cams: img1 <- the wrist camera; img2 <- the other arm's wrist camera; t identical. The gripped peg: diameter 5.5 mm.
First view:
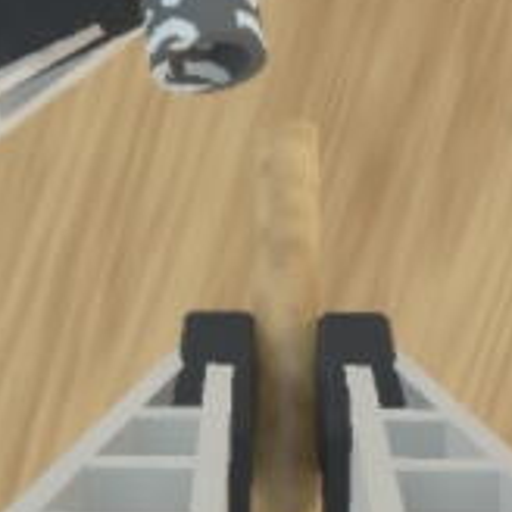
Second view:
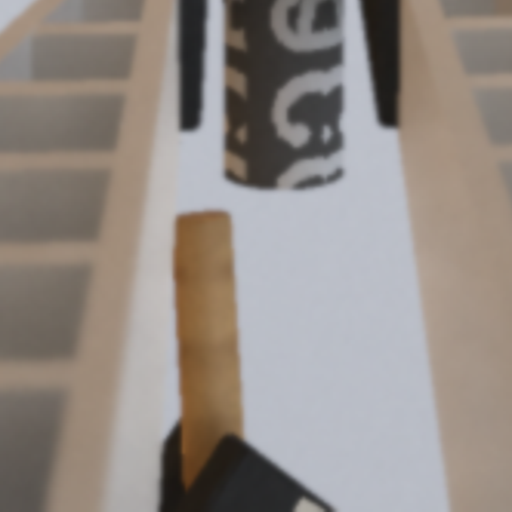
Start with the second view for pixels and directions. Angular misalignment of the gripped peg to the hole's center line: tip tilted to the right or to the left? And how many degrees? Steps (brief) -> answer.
Tip at (200, 214)
10 mm back along its center line: (207, 330)
If it were straight, that would be at (201, 326)
The difference has a component of 6.4 px to the right
At about 11.26 px/mm, that's 6.4 / 11.26 = 0.6 mm
Its rear end leans asin(0.6 / 10) = 3° that way, so its tip points to the left
So: Left, 3°

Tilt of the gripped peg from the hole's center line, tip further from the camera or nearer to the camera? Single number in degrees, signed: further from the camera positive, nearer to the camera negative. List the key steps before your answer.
Tip at (200, 214)
10 mm back along its center line: (207, 330)
If it were straight, that would be at (201, 326)
The difference has a component of 6.5 px nearer to the camera
At about 4.04 px/mm, that's 6.5 / 4.04 = 1.6 mm
Its rear end leans asin(1.6 / 10) = 9° that way, so its tip points further from the camera
So: 9

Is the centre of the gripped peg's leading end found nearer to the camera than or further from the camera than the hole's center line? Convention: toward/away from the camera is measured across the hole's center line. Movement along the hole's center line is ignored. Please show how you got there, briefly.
The second view: tip at (200, 214), hole at (283, 173)
The first view: tip at (288, 131), hole at (209, 63)
Let g be the gap along the axis, d the offset away from the second view's camera, and s the offset to the right in the second view
s ≈ -7.3 mm
In the second view it looks 3.5 mm out along the axis: 0.96 g - 0.27 d - 0.01 s = 3.5
In the first view it looks 6.1 mm across the axis (right is positive): 0.97 d - 0.24 s = 6.1
Solving: g = 4.8 mm, d = 4.5 mm
So: Further

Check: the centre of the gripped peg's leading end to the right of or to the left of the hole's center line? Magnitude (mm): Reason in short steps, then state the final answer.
Tip at (200, 214), hole at (283, 173)
Gap along the axis ≈ 4.9 mm
Pushed straight in, it lands at (200, 160)
Its miss has a component of 83.2 px to the left
Scale that way ≈ 11.32 px/mm
Offset = 83.2 / 11.32 = 7.3 mm
So: Left, 7.3 mm
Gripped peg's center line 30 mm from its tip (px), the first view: (285, 448)
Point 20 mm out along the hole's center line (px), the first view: (242, 266)
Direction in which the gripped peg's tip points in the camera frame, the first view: [-0.01, -0.85, 0.53]
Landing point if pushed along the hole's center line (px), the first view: (280, 85)
